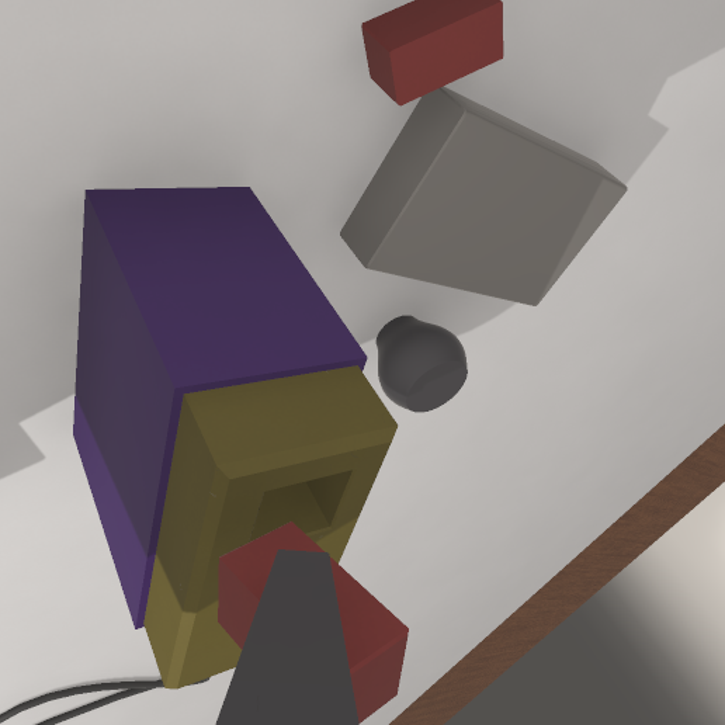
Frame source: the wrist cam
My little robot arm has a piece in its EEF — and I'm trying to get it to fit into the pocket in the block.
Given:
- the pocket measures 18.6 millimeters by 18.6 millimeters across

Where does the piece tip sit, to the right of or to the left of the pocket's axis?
Left
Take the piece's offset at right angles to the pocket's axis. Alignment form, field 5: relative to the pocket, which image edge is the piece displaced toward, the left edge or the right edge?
Left edge
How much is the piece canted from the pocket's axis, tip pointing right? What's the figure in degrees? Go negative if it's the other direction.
-16.4
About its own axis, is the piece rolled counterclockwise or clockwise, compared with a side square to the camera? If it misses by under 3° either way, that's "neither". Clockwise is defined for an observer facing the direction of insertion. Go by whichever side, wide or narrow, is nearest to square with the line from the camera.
Clockwise
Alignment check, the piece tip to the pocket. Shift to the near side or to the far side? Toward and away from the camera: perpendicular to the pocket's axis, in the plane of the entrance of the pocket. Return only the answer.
Far side
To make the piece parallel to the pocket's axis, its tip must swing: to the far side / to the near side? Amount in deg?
Near side, 9.1°
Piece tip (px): x=253, y=569
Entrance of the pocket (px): x=300, y=511
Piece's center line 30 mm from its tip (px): x=369, y=688
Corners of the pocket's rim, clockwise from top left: x=265, y=492, x=354, y=470, x=330, y=528, x=247, y=552
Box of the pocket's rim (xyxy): [247, 470, 354, 552]
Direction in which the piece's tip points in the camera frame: [-0.67, -0.41, 0.62]
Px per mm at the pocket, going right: 5.3
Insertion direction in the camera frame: [-0.47, -0.66, 0.59]
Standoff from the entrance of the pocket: 9.7 mm
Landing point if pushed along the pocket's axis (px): x=233, y=524
